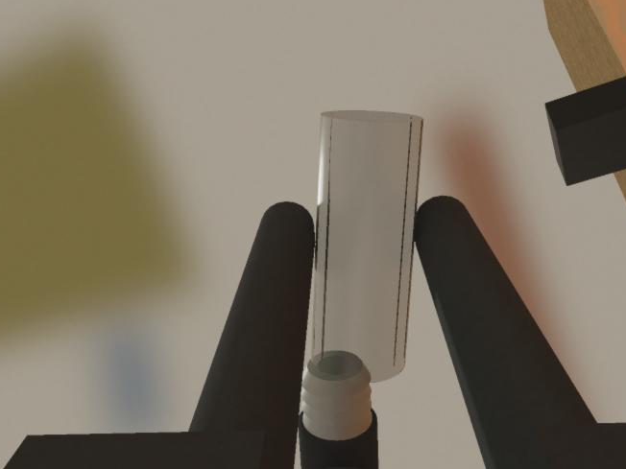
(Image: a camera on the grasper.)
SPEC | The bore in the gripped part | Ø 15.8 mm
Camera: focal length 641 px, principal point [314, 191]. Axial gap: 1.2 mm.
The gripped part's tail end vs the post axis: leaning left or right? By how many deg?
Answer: Right, 5°
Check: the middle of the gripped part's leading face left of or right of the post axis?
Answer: Right
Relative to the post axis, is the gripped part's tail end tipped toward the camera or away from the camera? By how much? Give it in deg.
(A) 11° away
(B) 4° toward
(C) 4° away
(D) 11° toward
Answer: C
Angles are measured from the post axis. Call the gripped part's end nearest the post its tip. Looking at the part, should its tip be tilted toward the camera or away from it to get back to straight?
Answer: away
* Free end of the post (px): [334, 364]
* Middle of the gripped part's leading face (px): [357, 359]
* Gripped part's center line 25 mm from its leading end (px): [364, 248]
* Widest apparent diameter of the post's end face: 55 px
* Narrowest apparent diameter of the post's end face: 30 px
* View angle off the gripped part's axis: 62°
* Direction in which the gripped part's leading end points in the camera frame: [-0.04, 0.97, 0.23]
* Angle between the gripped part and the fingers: 94°
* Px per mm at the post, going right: 4.6
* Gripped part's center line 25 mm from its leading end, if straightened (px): [353, 251]
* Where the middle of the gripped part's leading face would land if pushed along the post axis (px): [358, 364]
